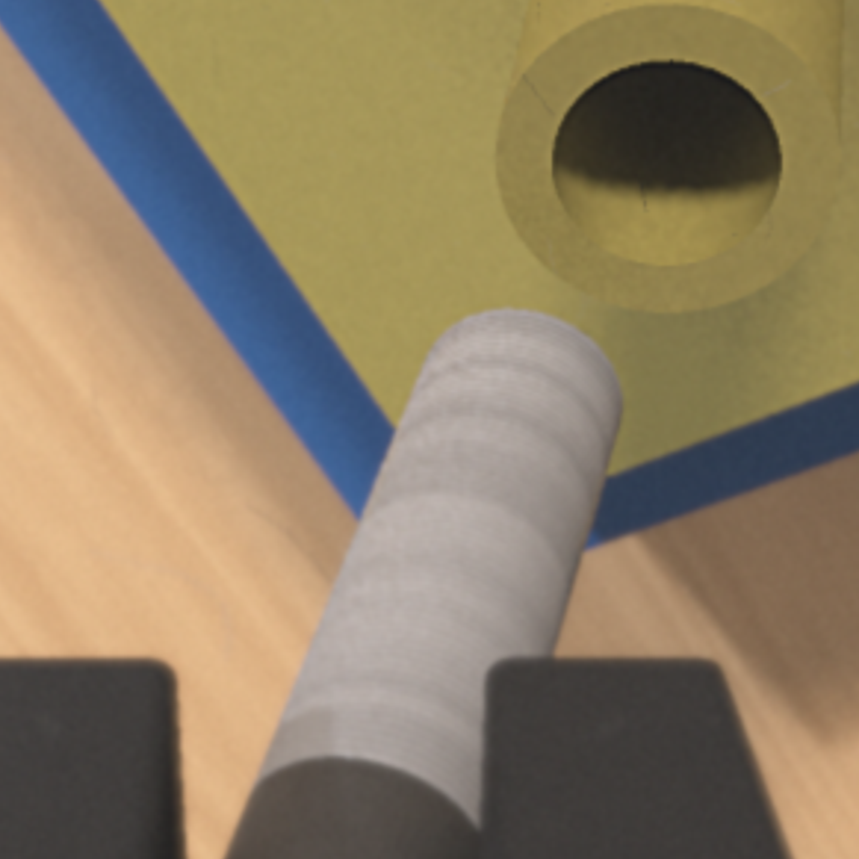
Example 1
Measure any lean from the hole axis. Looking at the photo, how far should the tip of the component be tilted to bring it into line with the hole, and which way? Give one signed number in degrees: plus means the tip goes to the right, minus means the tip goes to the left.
-5°
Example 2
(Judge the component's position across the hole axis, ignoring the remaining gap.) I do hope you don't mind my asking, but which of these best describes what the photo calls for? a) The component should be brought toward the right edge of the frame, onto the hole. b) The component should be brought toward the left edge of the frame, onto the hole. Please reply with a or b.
a
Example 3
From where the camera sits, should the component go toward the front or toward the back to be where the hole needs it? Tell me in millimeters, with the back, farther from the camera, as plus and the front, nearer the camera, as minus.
-9.8 mm
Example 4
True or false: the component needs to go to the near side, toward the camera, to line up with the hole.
True
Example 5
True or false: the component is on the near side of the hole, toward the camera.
False
